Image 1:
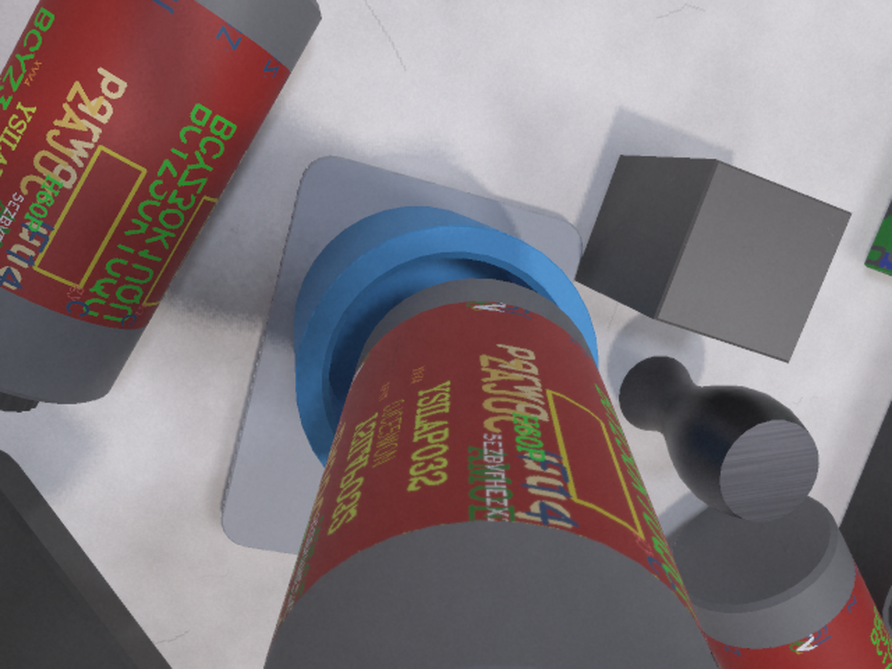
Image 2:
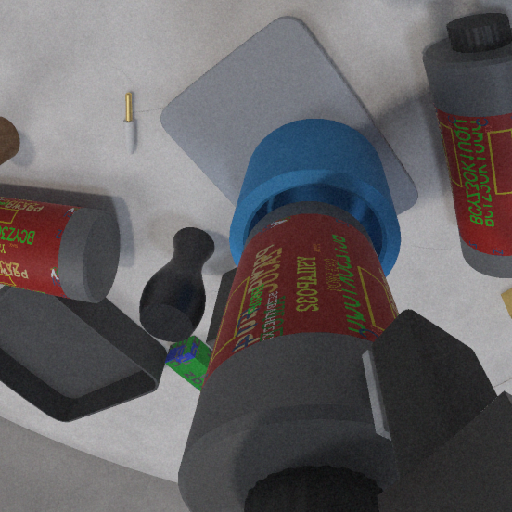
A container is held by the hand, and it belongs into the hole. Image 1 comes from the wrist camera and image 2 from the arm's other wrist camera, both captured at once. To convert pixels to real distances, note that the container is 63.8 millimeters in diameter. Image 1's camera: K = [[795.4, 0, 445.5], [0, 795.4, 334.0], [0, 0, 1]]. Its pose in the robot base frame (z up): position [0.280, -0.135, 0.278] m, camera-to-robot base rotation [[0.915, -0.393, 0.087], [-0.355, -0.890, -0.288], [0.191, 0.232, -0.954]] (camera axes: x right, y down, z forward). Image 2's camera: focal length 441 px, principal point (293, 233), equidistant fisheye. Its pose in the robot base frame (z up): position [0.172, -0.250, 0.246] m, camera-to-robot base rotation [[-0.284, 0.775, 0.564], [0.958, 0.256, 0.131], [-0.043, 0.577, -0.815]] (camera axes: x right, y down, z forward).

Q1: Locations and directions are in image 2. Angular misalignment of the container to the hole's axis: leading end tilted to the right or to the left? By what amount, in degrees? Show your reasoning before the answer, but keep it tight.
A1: Leading end at (308, 263)
50 mm back along its center line: (310, 319)
If it were straight, that would be at (306, 343)
The difference has a component of 3.5 px to the right
At about 2.6 px/mm, that's 3.5 / 2.6 = 1.3 mm
Its back end leans asin(1.3 / 50) = 1° that way, so its leading end points to the left
Final answer: 1° left

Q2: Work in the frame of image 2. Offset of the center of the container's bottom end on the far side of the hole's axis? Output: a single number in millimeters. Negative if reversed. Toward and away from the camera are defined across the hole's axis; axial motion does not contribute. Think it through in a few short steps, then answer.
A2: Image 2: leading end at (308, 263), hole at (315, 246)
Image 1: leading end at (475, 391), hole at (452, 380)
Let g be the gap along the axis, d the offset away from image 2's camera, and s the offset to the right in image 2
s ≈ -3.0 mm
In image 2 it looks 8.0 mm out along the axis: 0.6 g + 0.8 d + 0.01 s = 8.0
In image 1 it looks 3.3 mm across the axis (right is positive): 1.0 d - 0.09 s = 3.3
Solving: g = 9.3 mm, d = 3.0 mm
Final answer: 3.0

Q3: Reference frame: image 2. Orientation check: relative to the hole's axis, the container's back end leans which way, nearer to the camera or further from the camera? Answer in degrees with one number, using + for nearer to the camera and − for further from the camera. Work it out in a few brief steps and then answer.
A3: If it were straight, the container would be seen about 39° from end-on
It's seen about 25° from end-on
Its back end leans 39 - 25 = 14° nearer to the camera, so its leading end points further from the camera
Final answer: 14

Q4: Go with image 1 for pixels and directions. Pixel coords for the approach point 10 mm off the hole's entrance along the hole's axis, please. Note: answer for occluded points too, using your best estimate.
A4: (460, 391)

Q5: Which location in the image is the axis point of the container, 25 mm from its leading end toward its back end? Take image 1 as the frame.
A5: (477, 436)

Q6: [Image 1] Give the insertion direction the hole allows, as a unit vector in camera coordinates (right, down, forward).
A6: [-0.19, -0.23, 0.95]

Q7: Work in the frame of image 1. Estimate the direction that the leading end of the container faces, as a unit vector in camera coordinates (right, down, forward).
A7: [0.02, -0.36, 0.93]

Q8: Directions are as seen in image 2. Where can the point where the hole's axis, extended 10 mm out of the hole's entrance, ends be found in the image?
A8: (314, 259)

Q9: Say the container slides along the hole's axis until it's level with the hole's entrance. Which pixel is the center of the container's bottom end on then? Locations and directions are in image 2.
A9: (308, 251)

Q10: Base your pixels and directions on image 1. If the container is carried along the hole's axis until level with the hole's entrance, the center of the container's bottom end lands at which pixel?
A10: (467, 381)
